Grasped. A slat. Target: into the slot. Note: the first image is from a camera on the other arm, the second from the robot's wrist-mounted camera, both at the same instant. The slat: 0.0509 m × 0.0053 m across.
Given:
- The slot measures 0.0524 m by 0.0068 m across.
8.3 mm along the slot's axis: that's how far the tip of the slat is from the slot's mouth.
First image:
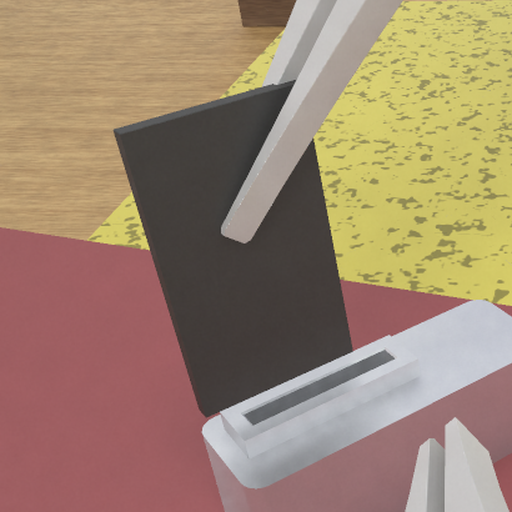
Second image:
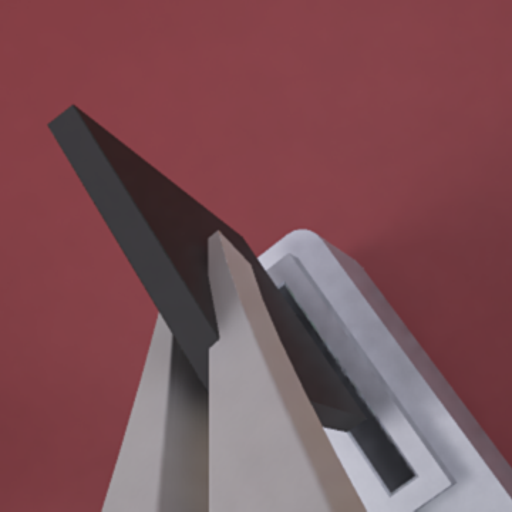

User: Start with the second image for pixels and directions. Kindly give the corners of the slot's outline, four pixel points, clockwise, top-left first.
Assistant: (261, 300), (283, 284), (415, 475), (390, 493)
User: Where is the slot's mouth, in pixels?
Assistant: (334, 383)
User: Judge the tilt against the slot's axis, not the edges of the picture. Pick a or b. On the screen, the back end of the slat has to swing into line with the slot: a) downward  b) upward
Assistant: a
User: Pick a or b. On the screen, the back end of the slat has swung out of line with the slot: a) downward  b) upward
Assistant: b
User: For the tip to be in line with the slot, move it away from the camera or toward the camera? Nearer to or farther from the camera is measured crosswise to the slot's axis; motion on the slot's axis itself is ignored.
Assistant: toward
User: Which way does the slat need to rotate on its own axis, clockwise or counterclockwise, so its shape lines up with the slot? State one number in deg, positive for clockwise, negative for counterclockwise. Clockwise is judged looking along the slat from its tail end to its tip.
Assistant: 0
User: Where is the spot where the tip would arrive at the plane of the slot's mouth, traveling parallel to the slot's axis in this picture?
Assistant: (303, 333)
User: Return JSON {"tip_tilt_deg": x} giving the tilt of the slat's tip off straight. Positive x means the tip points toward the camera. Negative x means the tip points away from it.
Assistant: {"tip_tilt_deg": -3}
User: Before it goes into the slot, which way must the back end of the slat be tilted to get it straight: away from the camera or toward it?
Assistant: The back end must be tilted 3° away from the camera.
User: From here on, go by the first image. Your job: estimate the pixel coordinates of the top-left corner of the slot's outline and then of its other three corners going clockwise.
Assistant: (243, 413), (384, 348), (395, 357), (253, 424)
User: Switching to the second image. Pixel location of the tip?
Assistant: (292, 329)
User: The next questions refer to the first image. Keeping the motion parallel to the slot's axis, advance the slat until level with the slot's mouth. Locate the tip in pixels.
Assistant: (283, 400)
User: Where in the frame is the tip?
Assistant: (278, 380)
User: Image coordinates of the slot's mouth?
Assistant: (321, 384)
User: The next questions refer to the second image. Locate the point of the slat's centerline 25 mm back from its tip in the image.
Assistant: (261, 311)
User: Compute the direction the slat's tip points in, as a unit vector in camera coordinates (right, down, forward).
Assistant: [0.34, 0.30, 0.89]
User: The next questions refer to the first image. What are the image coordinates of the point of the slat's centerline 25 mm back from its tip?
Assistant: (262, 311)
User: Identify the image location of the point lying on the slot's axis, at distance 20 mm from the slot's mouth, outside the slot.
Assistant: (312, 333)
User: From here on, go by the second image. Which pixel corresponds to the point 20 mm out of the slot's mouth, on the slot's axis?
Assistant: (308, 378)
